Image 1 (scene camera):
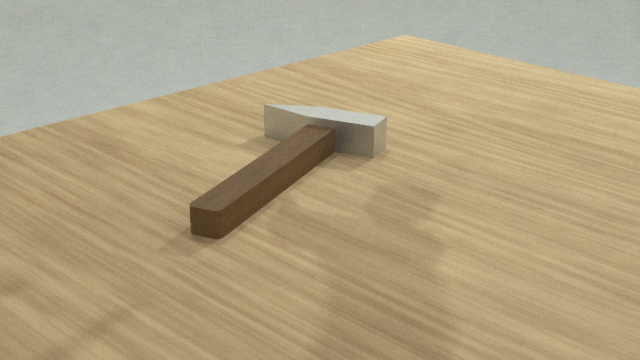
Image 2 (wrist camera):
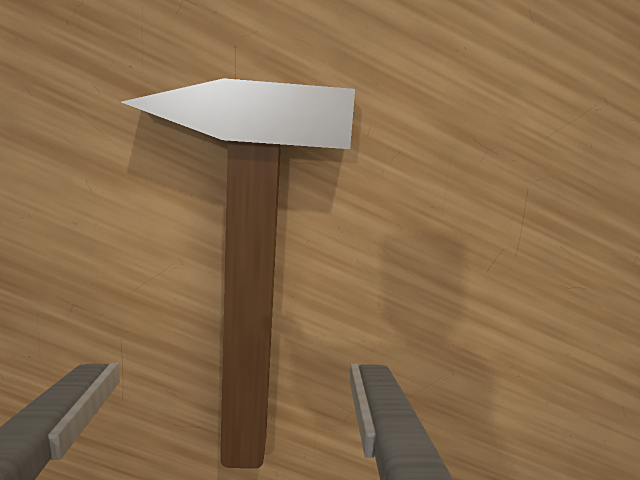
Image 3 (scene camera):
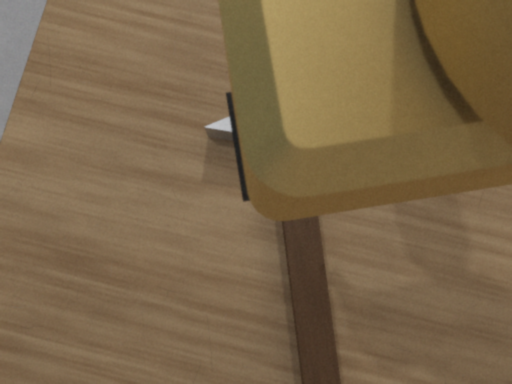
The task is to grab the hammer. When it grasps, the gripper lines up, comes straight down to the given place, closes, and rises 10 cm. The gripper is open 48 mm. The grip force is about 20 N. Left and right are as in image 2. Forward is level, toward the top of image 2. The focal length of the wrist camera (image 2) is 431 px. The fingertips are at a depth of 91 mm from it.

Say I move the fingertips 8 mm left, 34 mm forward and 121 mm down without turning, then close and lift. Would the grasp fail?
No

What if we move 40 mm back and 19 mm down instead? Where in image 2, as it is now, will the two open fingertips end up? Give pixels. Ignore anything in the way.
(164, 468) and (340, 466)

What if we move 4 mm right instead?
(139, 371) and (368, 371)

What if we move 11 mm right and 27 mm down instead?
(200, 319) and (377, 320)

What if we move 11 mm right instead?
(173, 370) and (400, 371)

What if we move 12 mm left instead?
(59, 373) and (292, 373)

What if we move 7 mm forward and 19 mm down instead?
(148, 308) and (342, 310)

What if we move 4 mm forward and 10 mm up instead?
(93, 379) and (356, 380)

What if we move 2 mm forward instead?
(119, 364) and (349, 365)
